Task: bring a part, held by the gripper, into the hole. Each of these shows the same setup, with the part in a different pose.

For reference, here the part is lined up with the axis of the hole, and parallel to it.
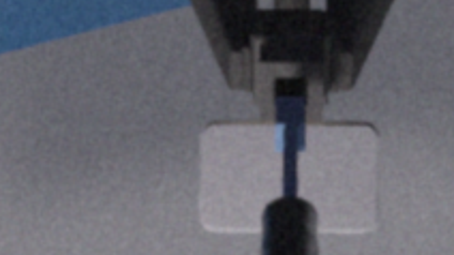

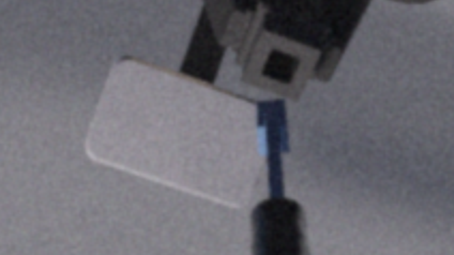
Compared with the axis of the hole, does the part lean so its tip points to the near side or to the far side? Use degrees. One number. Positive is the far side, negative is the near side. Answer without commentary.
2
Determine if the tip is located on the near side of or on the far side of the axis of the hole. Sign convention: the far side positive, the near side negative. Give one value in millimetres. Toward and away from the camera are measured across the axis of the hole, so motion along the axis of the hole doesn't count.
0
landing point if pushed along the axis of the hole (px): [274, 66]

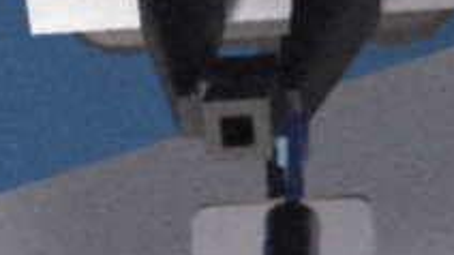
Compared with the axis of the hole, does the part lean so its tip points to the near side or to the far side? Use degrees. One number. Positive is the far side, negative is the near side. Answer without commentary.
-4
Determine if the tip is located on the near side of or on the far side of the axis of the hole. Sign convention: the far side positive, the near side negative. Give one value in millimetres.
-3
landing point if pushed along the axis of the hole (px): [294, 120]

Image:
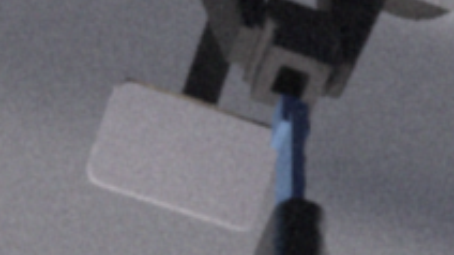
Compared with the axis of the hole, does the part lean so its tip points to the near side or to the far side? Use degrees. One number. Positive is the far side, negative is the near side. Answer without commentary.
0
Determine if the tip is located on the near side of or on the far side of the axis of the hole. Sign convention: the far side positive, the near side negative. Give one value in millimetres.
0
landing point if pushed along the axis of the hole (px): [290, 82]

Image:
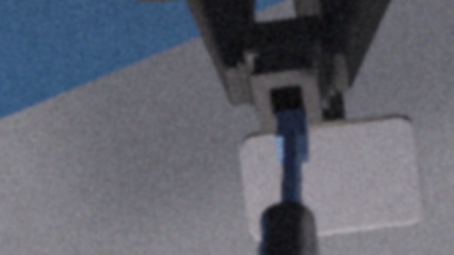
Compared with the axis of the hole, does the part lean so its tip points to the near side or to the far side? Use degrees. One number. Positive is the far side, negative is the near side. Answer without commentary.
2
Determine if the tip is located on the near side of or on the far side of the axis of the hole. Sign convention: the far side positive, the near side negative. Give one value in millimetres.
0
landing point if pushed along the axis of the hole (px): [293, 98]

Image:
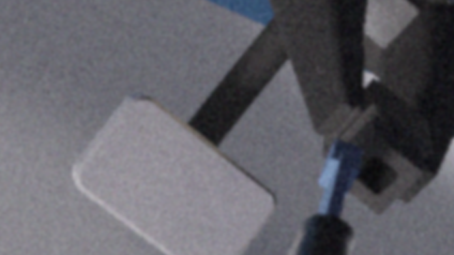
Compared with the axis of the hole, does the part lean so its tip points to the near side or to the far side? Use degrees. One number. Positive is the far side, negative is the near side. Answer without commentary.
4
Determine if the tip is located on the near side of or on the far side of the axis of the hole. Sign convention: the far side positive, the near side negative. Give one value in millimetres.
-4
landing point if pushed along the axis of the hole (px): [344, 154]

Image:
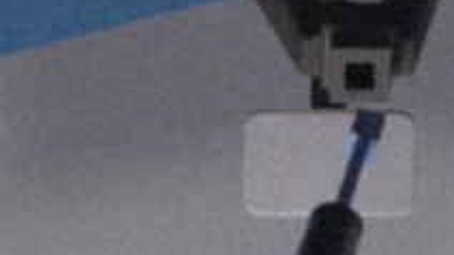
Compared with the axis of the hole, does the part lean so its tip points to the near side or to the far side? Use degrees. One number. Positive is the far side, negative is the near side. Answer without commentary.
4
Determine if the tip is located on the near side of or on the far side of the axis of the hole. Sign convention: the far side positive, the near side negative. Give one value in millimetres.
-4
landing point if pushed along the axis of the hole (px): [360, 60]

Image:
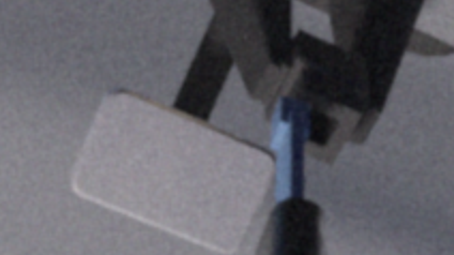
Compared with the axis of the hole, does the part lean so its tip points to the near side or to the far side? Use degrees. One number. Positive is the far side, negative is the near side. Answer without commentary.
0
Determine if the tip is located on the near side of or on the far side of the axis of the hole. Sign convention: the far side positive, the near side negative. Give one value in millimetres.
-4
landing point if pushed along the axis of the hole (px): [290, 110]
